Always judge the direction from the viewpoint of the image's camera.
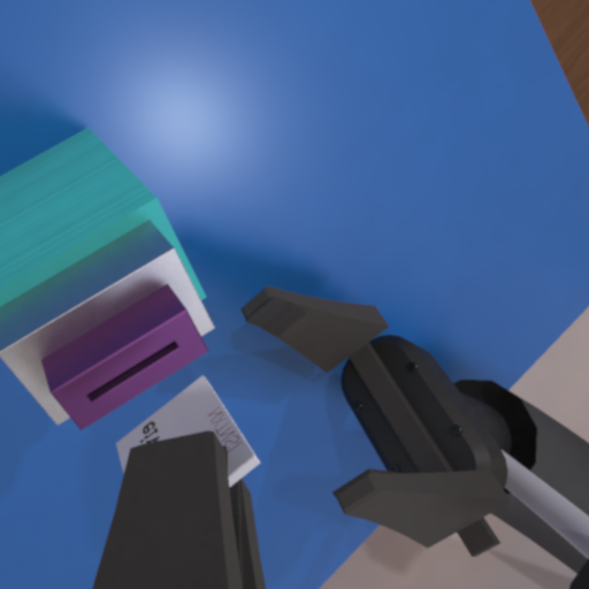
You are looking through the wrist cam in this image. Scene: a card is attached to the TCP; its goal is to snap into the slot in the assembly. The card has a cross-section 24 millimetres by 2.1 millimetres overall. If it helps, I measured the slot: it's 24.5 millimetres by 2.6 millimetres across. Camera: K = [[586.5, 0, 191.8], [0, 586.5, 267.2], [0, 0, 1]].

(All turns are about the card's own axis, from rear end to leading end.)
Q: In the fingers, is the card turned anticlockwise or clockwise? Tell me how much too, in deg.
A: anticlockwise, 8°
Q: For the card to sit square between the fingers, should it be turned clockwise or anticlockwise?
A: clockwise
